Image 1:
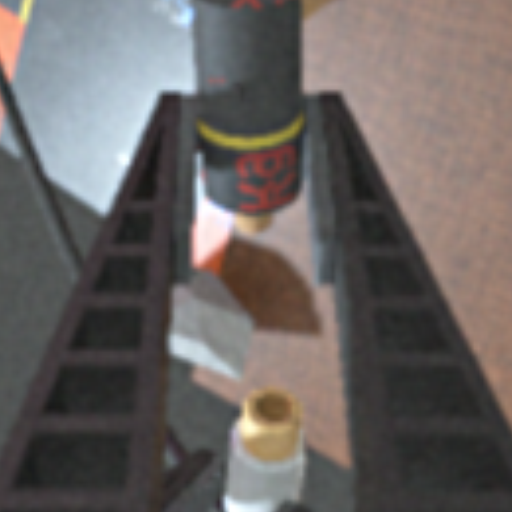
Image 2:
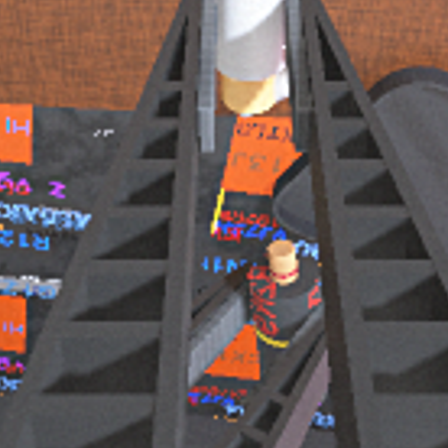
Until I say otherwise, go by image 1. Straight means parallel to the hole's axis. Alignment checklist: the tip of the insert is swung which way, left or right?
right
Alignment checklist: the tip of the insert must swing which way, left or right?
left
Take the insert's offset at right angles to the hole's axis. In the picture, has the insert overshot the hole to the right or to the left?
It has overshot to the left.
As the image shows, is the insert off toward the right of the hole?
No
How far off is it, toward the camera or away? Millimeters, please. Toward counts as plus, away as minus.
-3.2 mm
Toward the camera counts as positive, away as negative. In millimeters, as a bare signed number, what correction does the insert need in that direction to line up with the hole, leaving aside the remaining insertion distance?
3.2
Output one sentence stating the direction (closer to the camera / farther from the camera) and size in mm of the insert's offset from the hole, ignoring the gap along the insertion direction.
The insert is 3.2 mm farther from the camera.
